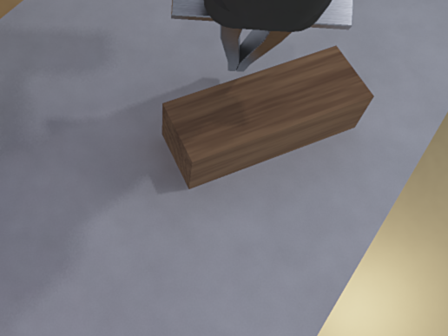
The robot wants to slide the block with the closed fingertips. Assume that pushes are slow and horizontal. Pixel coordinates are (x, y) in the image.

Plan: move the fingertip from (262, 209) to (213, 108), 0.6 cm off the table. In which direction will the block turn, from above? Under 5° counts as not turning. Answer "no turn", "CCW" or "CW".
CW
